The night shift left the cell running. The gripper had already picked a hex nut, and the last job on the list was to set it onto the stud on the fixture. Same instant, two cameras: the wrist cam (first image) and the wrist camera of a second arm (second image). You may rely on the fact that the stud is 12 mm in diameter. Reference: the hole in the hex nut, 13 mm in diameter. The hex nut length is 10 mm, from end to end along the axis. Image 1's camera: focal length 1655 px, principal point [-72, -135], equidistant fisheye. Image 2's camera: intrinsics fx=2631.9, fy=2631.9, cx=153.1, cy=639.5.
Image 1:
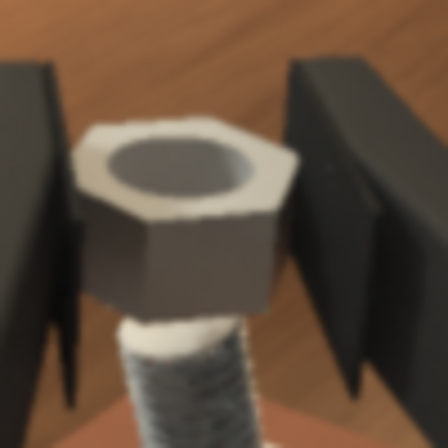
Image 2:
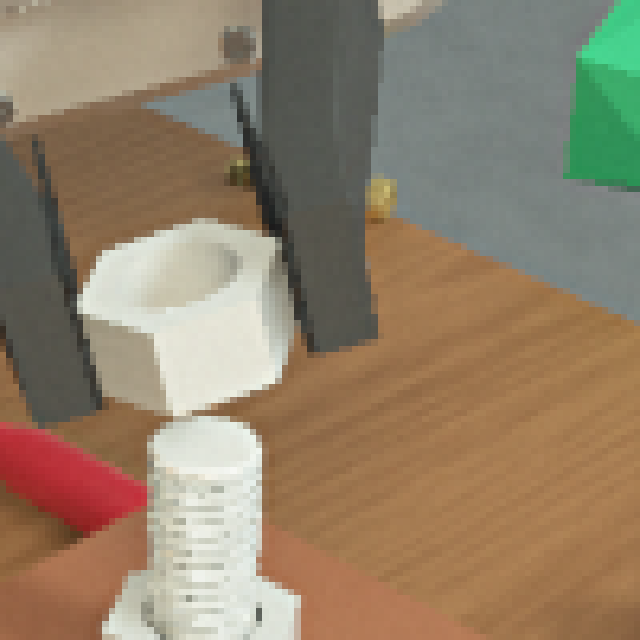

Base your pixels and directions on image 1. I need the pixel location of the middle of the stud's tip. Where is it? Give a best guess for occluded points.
[179, 322]
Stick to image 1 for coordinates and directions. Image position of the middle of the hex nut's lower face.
[174, 268]
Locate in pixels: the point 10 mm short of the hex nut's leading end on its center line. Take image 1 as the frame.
[180, 168]
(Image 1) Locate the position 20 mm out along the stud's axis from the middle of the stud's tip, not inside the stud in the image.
[141, 134]
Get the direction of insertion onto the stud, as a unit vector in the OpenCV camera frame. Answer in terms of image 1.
[0.23, 0.94, 0.25]
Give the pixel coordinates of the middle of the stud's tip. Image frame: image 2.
[205, 443]
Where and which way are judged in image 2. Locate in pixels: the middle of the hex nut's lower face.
[199, 359]
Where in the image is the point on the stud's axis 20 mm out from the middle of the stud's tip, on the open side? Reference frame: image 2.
[209, 272]
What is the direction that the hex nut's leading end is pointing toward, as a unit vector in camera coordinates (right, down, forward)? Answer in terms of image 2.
[0.22, 0.78, 0.59]
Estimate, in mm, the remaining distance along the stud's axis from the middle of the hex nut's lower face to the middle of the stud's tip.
8.0 mm
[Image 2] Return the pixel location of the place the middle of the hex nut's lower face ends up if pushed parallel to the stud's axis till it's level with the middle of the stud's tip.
[197, 425]
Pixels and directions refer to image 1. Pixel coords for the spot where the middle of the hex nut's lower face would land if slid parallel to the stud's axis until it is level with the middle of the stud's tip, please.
[188, 342]
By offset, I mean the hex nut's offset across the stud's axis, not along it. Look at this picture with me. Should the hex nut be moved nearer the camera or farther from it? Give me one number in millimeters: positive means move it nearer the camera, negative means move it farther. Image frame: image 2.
+3.6 mm
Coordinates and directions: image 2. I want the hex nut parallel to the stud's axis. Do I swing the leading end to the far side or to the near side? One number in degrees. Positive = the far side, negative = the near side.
-2
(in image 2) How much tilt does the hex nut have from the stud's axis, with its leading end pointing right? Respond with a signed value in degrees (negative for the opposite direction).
13
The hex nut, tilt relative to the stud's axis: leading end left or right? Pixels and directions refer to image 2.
Right
